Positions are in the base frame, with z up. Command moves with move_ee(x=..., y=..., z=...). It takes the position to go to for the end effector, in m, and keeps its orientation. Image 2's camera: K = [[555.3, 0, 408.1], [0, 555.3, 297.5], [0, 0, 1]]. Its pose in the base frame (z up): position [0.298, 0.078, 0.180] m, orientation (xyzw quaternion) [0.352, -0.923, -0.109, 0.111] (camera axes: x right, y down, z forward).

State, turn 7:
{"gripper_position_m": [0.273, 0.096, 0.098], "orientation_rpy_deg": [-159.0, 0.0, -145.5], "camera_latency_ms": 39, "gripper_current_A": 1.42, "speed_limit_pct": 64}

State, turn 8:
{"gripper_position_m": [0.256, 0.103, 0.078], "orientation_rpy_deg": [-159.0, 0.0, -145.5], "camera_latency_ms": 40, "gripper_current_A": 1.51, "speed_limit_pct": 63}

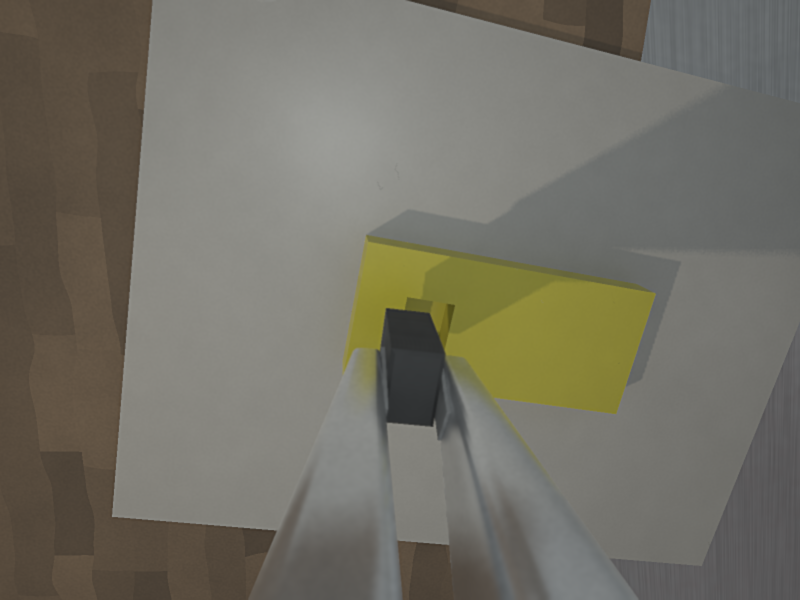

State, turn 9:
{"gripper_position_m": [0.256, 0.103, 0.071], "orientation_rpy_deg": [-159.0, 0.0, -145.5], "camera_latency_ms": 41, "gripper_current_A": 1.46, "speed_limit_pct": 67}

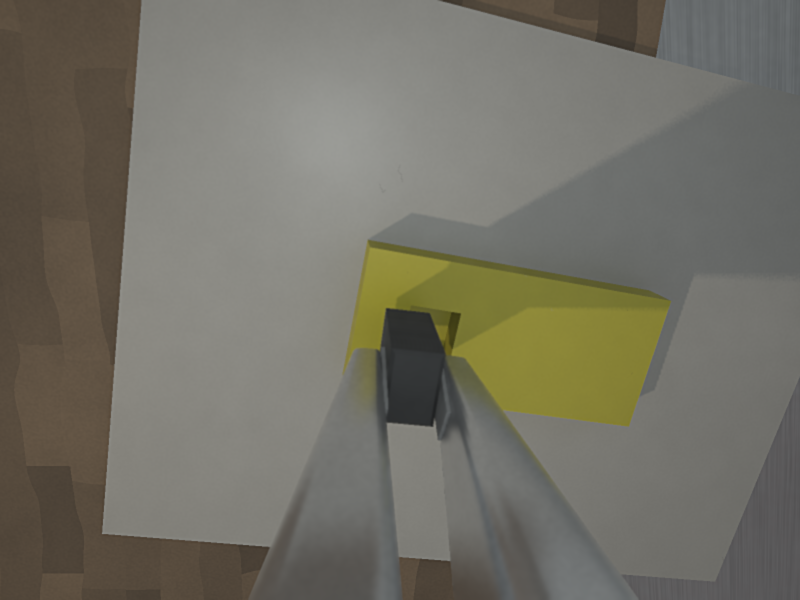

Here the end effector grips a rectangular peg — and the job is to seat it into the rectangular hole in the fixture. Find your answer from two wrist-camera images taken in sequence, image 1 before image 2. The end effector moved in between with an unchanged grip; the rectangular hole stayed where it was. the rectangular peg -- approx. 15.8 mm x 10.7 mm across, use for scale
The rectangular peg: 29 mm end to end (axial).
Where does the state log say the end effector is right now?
[0.256, 0.103, 0.071]
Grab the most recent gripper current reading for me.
1.46 A
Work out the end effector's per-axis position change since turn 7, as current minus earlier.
[-0.017, 0.007, -0.027]
